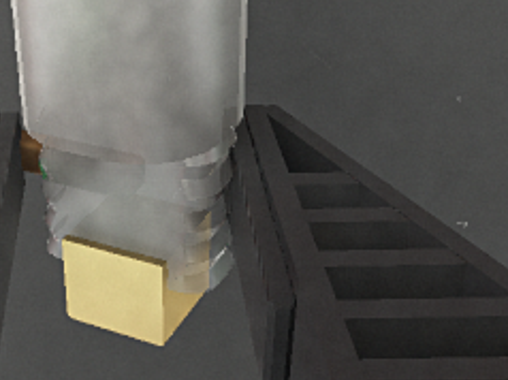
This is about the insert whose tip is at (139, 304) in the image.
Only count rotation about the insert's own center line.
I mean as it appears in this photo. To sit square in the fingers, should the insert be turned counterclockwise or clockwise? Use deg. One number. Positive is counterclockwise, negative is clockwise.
29
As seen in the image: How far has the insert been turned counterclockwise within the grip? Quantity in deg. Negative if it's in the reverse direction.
-29
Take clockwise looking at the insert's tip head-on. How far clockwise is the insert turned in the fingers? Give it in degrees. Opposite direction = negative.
-29
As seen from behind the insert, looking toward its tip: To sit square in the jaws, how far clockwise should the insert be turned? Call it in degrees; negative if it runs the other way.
-29
